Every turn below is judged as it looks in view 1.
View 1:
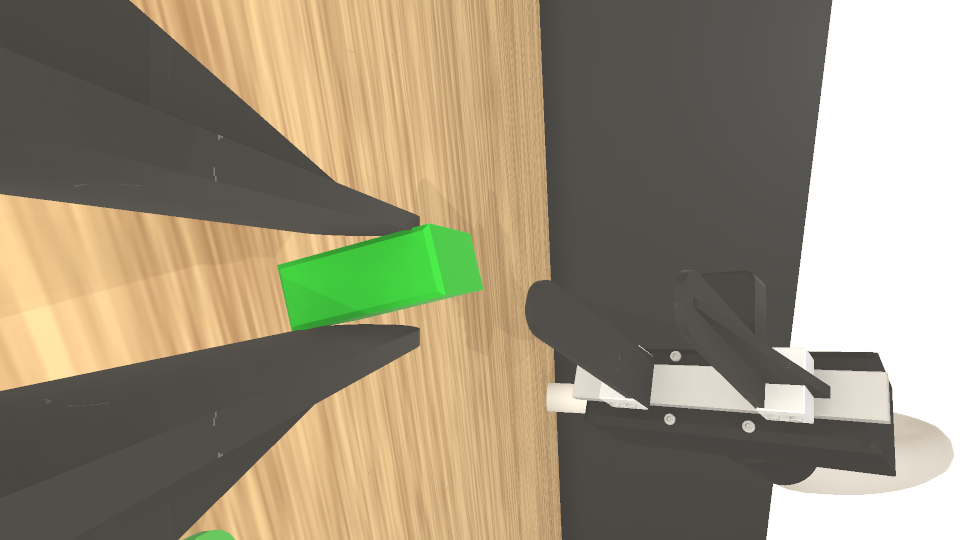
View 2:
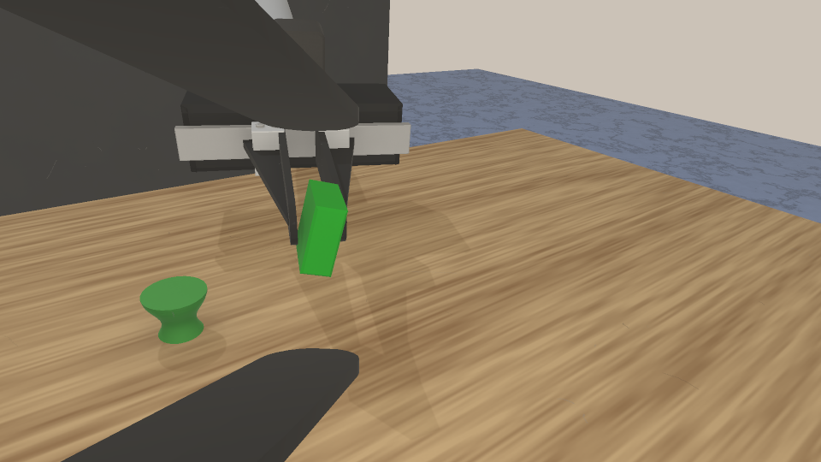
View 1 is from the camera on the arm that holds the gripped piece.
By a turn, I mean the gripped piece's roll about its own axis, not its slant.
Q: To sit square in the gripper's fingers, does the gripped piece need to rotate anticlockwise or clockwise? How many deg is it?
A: 14° clockwise
